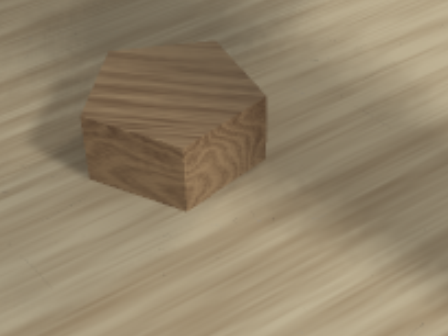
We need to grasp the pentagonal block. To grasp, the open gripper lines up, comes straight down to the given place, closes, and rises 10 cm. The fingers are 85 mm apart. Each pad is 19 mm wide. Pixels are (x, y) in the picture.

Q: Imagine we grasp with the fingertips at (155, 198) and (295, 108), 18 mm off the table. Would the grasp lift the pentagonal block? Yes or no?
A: Yes
